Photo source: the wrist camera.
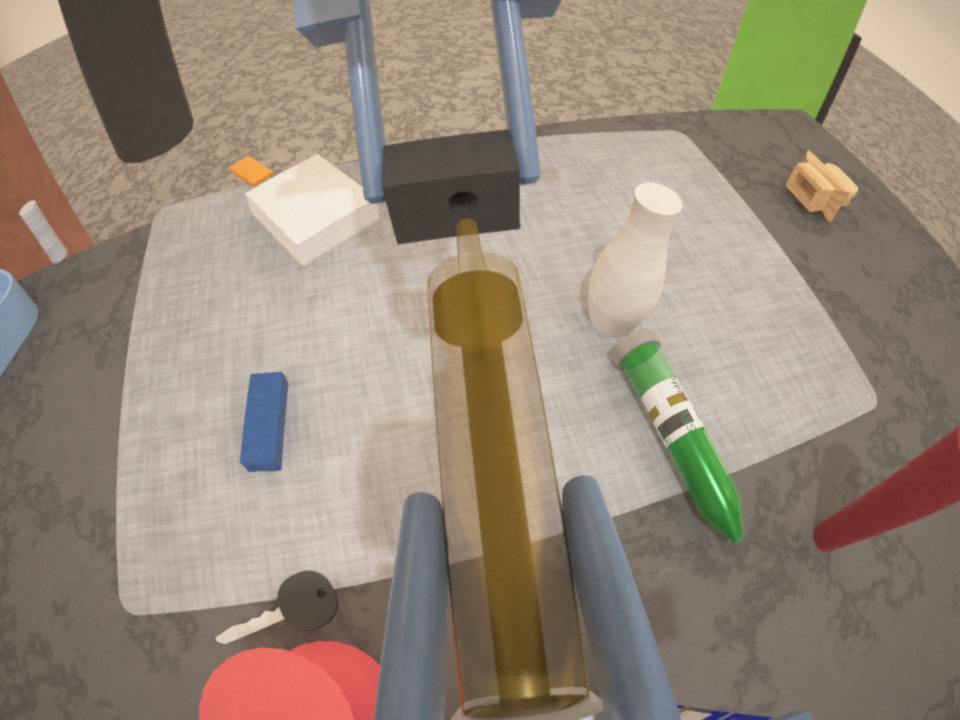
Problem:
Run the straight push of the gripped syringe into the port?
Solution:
Yes. It's lined up and straight, so guide it straight in.
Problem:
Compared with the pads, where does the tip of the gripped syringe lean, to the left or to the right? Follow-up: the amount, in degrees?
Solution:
left, 1°
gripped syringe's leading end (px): [466, 226]
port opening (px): [463, 202]
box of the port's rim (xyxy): [447, 191, 478, 214]
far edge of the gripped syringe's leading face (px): [467, 233]
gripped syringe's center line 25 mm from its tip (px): [478, 318]
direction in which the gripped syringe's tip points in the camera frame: [-0.10, -0.85, 0.51]
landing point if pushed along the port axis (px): [463, 202]
